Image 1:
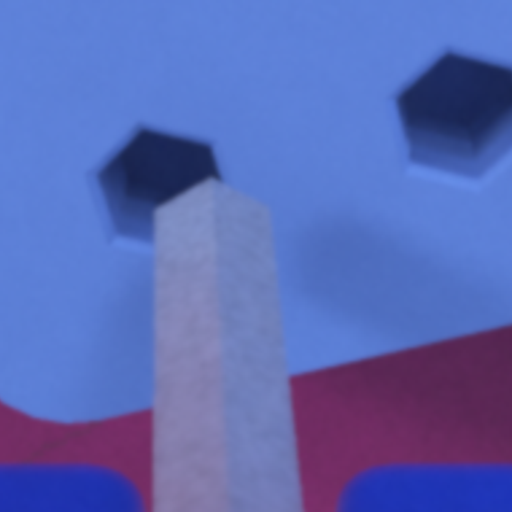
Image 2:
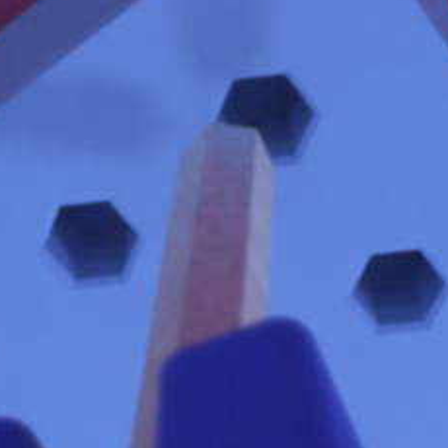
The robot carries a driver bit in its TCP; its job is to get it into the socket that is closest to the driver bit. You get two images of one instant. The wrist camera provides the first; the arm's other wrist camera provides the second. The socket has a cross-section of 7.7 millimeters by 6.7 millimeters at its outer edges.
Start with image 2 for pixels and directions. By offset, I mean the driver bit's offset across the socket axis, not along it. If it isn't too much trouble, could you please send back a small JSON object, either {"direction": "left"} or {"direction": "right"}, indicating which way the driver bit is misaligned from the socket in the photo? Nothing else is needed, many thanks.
{"direction": "left"}
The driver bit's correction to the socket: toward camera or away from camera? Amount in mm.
Toward camera, 1.0 mm.
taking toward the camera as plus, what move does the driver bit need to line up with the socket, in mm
+1.0 mm
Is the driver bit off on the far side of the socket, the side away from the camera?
Yes
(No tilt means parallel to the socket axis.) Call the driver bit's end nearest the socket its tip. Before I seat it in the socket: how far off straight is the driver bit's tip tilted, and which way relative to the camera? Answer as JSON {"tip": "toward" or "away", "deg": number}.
{"tip": "toward", "deg": 2}
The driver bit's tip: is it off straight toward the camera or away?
Toward, by 2°.
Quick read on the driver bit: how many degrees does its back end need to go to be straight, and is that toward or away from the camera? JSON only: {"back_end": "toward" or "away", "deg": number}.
{"back_end": "toward", "deg": 2}
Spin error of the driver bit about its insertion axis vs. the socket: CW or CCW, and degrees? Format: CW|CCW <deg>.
CW 15
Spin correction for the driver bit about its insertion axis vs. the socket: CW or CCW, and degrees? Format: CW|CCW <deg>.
CCW 15
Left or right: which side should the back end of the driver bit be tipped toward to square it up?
Right
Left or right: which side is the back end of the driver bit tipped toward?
Left
